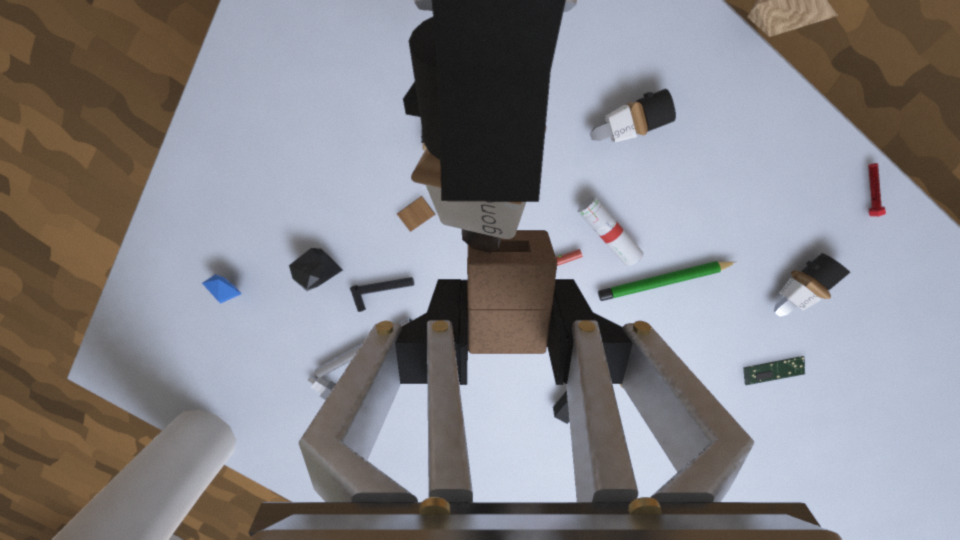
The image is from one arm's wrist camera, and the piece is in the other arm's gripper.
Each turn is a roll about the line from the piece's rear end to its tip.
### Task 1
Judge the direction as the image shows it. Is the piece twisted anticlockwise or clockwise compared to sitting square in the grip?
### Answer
clockwise
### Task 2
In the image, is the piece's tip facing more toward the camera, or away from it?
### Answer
away
